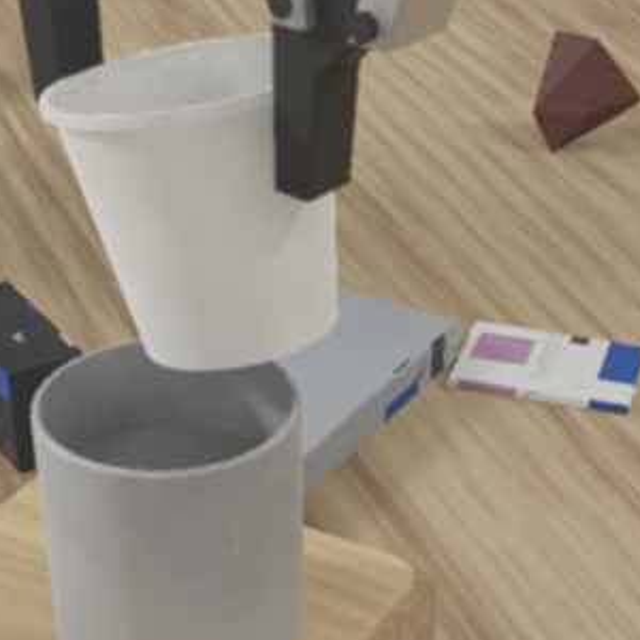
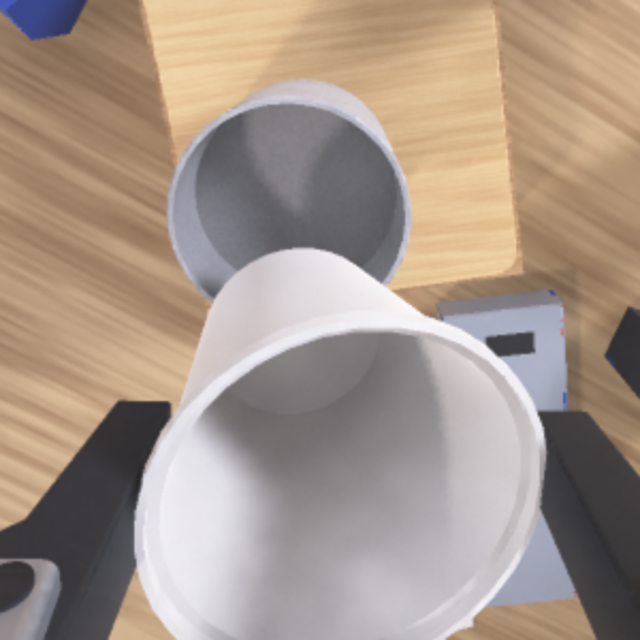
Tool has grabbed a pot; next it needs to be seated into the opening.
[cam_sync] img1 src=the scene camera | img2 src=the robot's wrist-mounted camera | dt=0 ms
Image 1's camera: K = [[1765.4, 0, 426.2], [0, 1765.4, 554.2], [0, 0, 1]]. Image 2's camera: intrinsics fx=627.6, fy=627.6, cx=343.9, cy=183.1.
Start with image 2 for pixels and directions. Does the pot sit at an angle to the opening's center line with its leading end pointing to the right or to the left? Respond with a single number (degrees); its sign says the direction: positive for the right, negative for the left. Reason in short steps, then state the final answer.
Leading end at [297, 334]
30 mm back along its center line: [330, 435]
If it were straight, that would be at [282, 436]
The difference has a component of 47.0 px to the right
At about 7.3 px/mm, that's 47.0 / 7.3 = 6.4 mm
Its tail end leans asin(6.4 / 30) = 12° that way, so its leading end points to the left
So: -12

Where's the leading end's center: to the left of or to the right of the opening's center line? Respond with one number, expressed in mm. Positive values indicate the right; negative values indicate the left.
5.4

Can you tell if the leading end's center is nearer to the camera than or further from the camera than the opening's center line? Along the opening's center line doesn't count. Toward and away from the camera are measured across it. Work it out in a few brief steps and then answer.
Image 2: leading end at [297, 334], opening at [289, 219]
Image 1: leading end at [241, 331], opening at [167, 401]
Let g be the gap along the axis, d the offset away from image 2's camera, and s the offset to the right in image 2
s ≈ 5.4 mm
In image 2 it looks 19.8 mm out along the axis: 0.29 g + 0.95 d - 0.08 s = 19.8
In image 1 it looks 11.3 mm out along the axis: 0.86 g + 0.29 d + 0.43 s = 11.3
Solving: g = 3.6 mm, d = 20.2 mm
So: further

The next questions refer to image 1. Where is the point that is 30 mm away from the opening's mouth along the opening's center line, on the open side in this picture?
[156, 236]

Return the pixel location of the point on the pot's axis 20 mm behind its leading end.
[219, 220]

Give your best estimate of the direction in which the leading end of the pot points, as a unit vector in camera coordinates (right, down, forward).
[0.14, 0.87, 0.47]

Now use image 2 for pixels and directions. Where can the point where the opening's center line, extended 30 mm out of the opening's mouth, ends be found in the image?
[271, 282]

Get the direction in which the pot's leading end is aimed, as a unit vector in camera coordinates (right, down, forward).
[-0.22, -0.23, 0.95]

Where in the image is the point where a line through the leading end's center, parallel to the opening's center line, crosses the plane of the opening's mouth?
[298, 325]

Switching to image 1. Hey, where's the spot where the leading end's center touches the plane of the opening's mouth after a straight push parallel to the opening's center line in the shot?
[242, 350]

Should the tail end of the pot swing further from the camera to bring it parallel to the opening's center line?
no

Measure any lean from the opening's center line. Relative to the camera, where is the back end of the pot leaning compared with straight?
Away from the camera
